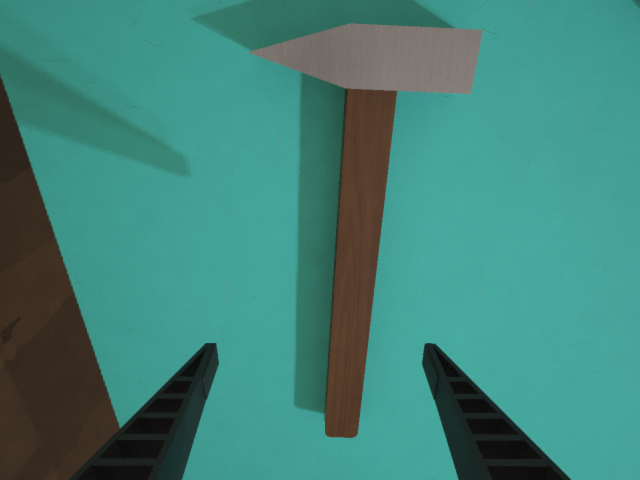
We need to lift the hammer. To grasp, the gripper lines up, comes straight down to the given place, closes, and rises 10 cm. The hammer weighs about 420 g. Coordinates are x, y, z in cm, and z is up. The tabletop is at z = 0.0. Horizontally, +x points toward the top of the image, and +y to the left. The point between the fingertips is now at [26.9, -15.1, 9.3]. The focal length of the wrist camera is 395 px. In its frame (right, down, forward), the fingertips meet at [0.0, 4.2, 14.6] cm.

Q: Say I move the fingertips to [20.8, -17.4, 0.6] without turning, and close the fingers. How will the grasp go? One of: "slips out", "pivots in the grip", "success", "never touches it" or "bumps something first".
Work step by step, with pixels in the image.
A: Open fingertips: [297, 336] and [417, 336]
Their height above the table: 0.6 cm
Way in: clear.
The fingers overlap it by 1.3 cm from their tips.
Width at the pads: 2.2 cm
Once gripped, the pads press on it head-on.
Weight: about 420 g
Center of mass: [376, 97], 14.4 cm horizontally from the middle of where it's gripped
That's more twist than the pads can resist.
Answer: pivots in the grip

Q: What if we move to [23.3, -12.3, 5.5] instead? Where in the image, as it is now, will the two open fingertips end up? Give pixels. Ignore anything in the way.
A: [187, 359] and [340, 359]

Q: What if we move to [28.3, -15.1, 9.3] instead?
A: [213, 320] and [427, 320]

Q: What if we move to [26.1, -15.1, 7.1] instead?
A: [231, 332] and [409, 333]

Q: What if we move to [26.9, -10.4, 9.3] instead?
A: [91, 353] and [296, 353]
